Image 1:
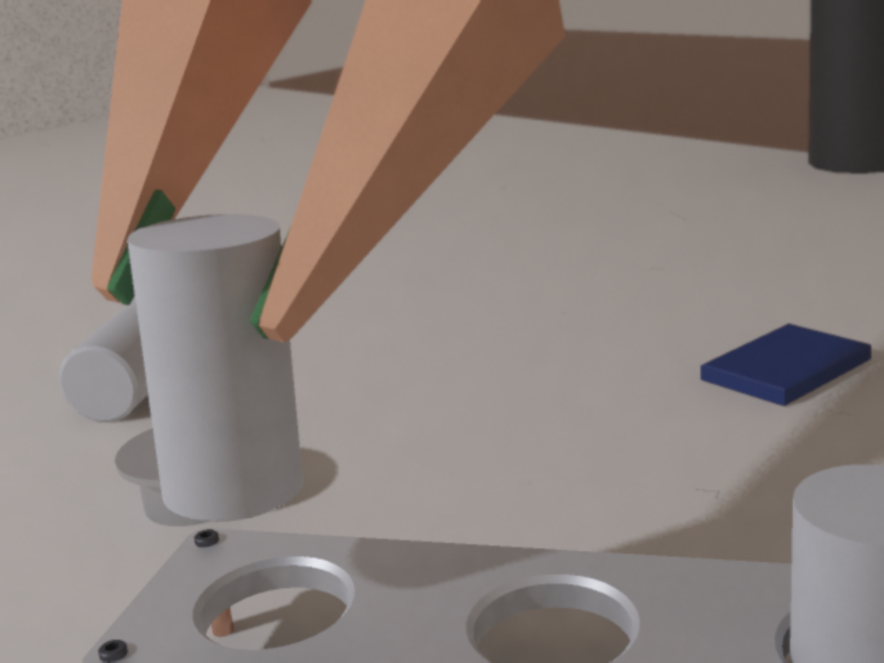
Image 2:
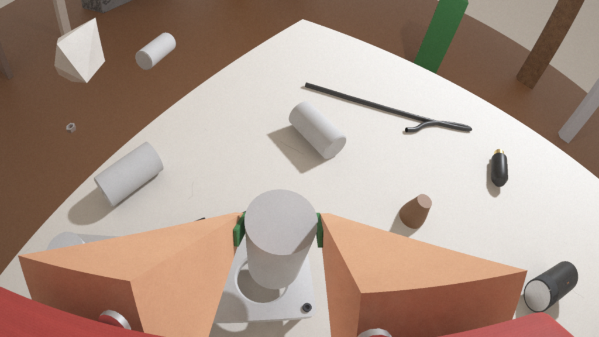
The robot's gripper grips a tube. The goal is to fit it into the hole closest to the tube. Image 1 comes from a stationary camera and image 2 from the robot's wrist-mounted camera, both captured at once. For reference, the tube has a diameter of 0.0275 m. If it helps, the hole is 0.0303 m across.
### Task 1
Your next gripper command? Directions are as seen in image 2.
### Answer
Swing the tube's rear end 3° away from the camera, pivoting on its tip. Move the tube 5.1 mm left. Then slide it straight in.
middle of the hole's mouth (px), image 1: (274, 600)
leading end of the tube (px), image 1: (233, 491)
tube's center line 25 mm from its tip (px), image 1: (220, 373)
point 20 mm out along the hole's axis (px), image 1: (260, 514)
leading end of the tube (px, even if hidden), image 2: (274, 264)
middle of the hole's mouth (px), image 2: (262, 278)
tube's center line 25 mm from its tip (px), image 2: (276, 247)
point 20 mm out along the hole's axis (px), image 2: (263, 266)
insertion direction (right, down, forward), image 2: [-0.16, 0.63, 0.76]
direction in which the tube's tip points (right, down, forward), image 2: [-0.13, 0.60, 0.79]
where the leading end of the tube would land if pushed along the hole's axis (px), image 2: (270, 278)
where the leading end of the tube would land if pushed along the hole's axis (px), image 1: (251, 596)
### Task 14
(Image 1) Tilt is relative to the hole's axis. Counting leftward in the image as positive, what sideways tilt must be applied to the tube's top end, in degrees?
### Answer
3°
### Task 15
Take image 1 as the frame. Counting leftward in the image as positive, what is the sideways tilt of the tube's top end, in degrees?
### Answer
-3°
